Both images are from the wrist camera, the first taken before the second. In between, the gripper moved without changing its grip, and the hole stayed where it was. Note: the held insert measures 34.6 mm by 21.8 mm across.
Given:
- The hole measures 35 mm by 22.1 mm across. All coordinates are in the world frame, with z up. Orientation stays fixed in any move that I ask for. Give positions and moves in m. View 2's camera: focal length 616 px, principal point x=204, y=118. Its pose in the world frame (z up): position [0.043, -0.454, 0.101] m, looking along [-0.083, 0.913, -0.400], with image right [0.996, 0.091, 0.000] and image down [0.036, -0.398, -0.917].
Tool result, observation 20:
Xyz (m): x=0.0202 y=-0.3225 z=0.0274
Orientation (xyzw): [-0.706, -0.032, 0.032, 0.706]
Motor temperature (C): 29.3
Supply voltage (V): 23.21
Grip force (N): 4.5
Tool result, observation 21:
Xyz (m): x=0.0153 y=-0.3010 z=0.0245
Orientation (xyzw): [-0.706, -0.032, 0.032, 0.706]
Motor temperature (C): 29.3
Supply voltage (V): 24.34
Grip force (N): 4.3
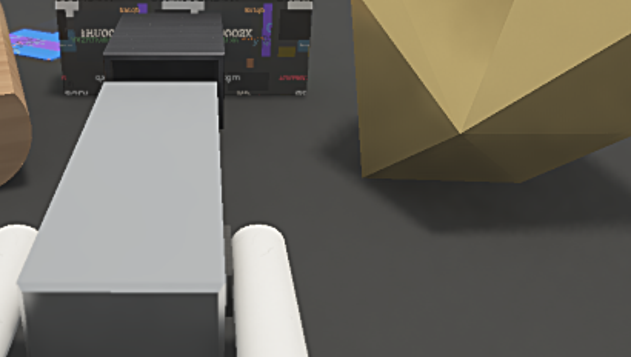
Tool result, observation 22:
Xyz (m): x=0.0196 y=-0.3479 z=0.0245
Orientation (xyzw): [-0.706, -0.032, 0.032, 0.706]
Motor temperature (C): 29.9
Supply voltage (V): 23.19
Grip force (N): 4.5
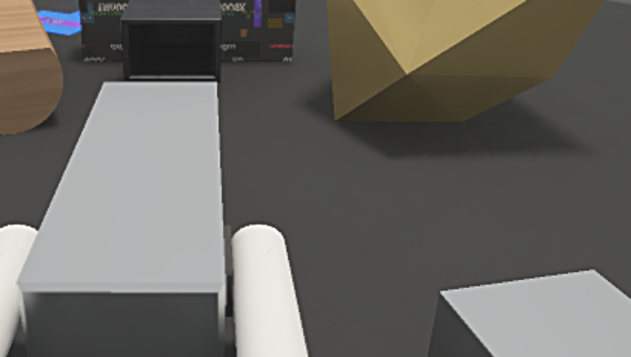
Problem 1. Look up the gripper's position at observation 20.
x=0.0202 y=-0.3225 z=0.0274

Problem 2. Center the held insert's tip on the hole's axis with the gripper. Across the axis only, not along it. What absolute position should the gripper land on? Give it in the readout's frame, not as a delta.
x=0.0195 y=-0.3479 z=0.0244

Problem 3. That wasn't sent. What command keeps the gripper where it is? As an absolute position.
x=0.0196 y=-0.3479 z=0.0245
